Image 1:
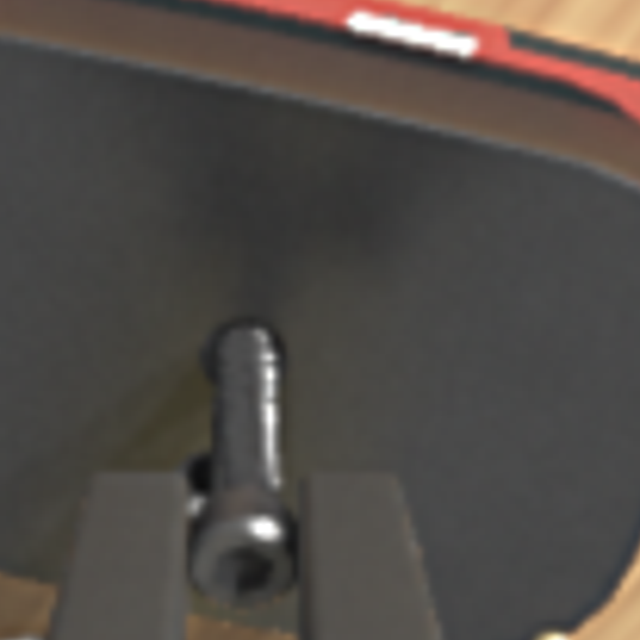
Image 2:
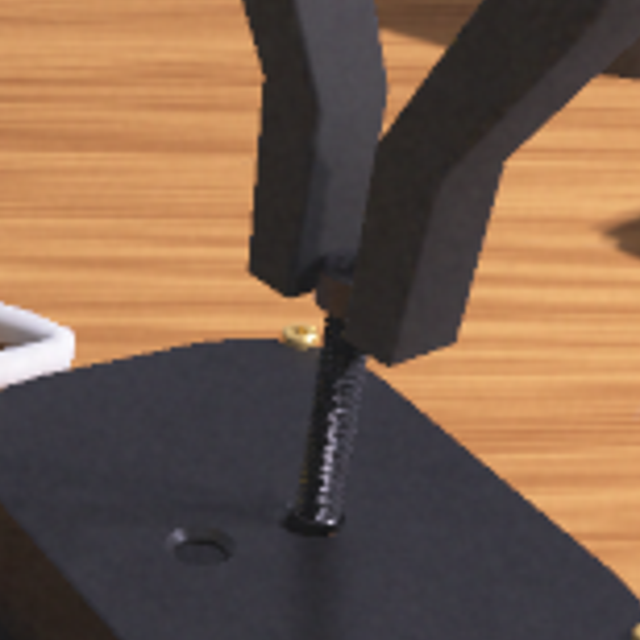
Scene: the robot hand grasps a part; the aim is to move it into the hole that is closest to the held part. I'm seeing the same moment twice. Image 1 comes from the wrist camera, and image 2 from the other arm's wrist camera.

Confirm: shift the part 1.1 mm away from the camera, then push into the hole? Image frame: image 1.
Not yet. Swing the part's tail end 5° left, pivoting on its leading end. Then make that move, and slide it straight in.
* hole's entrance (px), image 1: (243, 358)
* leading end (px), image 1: (243, 351)
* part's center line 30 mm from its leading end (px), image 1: (243, 523)
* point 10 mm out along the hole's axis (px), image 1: (235, 410)
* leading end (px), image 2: (316, 513)
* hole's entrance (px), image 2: (310, 518)
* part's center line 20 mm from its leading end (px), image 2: (339, 381)
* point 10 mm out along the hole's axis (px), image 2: (316, 451)
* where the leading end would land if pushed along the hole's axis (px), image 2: (316, 516)
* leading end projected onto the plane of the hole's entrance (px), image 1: (244, 349)

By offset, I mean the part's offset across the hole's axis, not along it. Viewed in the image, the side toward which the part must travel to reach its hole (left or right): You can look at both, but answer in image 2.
Left

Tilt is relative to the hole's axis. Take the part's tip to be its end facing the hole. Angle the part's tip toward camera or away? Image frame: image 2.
toward
